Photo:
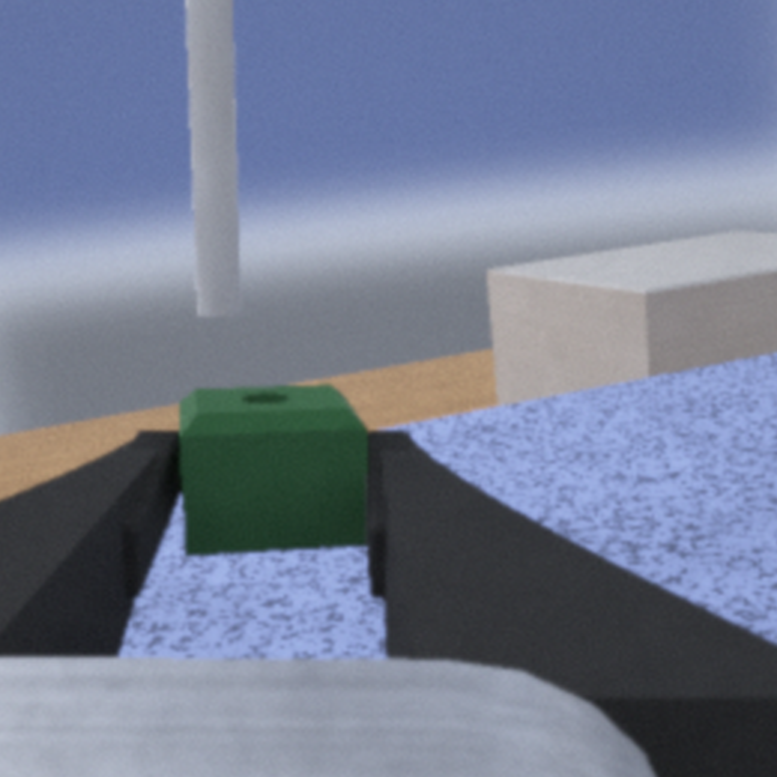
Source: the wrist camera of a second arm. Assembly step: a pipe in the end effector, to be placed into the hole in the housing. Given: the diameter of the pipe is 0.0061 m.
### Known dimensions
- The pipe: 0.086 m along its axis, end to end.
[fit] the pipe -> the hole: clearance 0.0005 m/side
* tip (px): x=219, y=313
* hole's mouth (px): x=265, y=398
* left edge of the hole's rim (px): x=241, y=399
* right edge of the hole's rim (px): x=289, y=397
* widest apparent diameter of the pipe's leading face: 43 px
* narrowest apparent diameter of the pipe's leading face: 6 px
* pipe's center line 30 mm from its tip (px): x=212, y=88
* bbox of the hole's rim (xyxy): [241, 393, 289, 403]
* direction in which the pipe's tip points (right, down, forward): [0.01, 0.97, 0.24]
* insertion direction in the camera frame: [0.01, 0.97, 0.24]
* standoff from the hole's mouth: 12.9 mm
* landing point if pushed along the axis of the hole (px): x=222, y=404
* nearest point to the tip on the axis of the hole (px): x=263, y=309
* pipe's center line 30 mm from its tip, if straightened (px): x=212, y=88
